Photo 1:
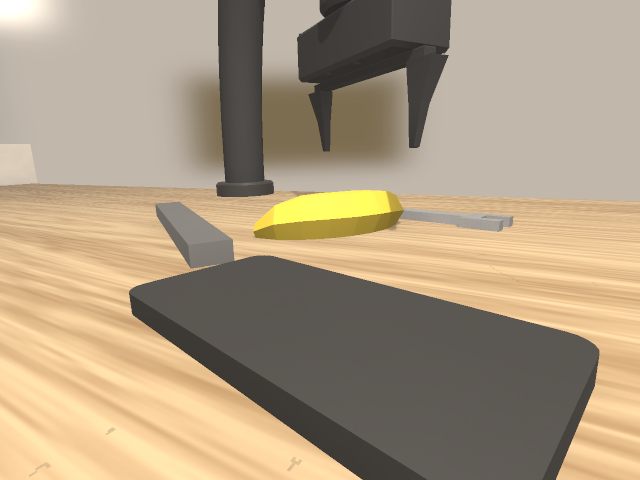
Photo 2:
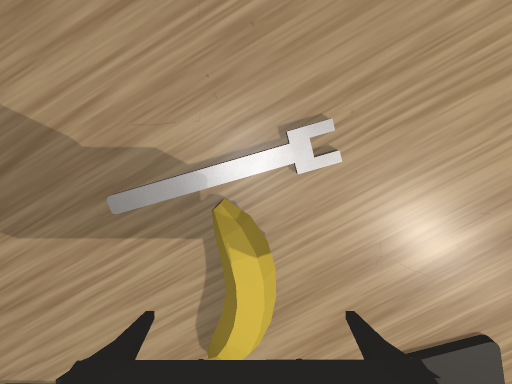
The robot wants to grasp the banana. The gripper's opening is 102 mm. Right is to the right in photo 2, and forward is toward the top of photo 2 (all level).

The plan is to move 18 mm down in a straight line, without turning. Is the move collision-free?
Yes.
